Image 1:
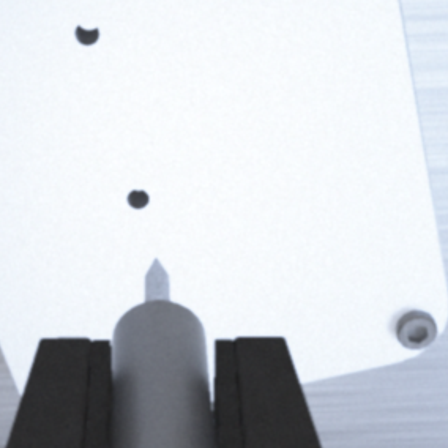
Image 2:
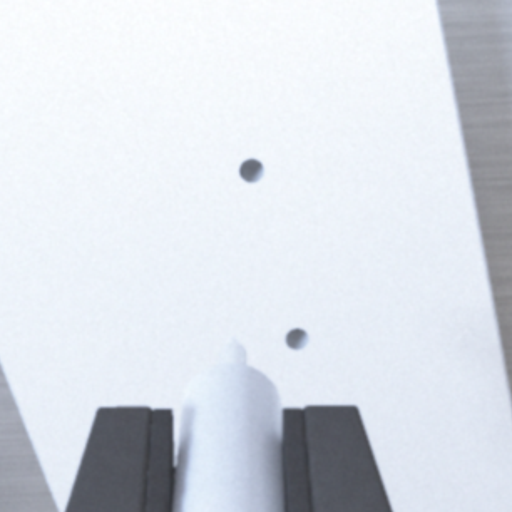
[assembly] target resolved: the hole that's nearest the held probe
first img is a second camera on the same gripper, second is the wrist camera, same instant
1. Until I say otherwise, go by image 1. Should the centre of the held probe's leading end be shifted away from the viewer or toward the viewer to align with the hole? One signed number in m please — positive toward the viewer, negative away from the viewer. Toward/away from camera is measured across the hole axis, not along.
-0.008
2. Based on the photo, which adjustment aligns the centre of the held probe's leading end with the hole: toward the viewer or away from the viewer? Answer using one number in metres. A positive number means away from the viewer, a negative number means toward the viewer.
0.008
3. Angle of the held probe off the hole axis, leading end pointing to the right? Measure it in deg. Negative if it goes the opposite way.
-1
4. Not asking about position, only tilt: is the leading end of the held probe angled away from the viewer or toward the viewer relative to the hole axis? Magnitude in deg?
Toward, 1°
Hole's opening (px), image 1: (138, 199)
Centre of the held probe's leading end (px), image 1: (156, 258)
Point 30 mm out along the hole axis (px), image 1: (135, 319)
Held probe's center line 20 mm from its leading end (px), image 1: (159, 360)
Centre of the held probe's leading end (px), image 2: (233, 337)
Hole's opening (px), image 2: (251, 170)
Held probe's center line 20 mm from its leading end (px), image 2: (231, 426)
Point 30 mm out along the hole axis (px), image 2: (256, 272)
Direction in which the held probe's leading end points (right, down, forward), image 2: [0.00, -0.52, 0.85]
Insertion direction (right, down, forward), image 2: [-0.02, -0.54, 0.84]
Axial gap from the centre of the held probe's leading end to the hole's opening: 0.030 m
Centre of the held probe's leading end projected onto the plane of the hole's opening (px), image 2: (231, 231)
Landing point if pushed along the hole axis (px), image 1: (156, 145)
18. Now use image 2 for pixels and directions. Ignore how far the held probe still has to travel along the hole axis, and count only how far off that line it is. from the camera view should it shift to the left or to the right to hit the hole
to the right
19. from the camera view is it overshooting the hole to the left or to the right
to the left
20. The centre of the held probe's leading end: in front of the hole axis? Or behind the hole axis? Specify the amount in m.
Behind, 0.008 m
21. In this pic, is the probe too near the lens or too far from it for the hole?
Too far
